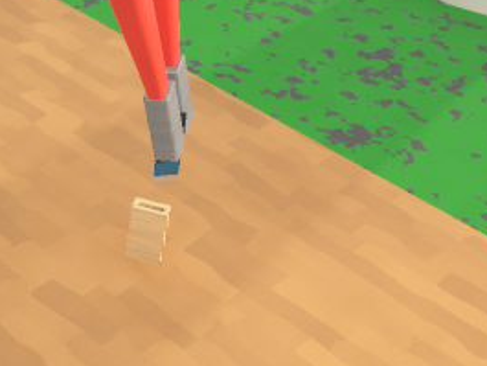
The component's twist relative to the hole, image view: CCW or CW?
CCW
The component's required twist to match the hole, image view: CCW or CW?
CW
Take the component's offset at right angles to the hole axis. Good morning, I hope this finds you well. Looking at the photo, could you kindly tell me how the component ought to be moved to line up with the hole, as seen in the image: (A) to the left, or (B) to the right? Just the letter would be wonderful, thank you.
A
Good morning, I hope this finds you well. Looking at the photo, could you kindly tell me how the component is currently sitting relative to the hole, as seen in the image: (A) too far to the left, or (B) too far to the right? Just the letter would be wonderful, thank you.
B
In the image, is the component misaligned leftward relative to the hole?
No
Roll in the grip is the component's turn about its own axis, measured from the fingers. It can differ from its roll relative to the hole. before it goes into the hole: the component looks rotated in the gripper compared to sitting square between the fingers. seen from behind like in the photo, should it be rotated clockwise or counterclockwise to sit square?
clockwise
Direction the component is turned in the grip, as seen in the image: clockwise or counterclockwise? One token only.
counterclockwise
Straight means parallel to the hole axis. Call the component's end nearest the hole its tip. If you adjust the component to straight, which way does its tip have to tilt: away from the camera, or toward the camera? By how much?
Toward the camera, 11 degrees
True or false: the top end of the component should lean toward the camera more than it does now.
False
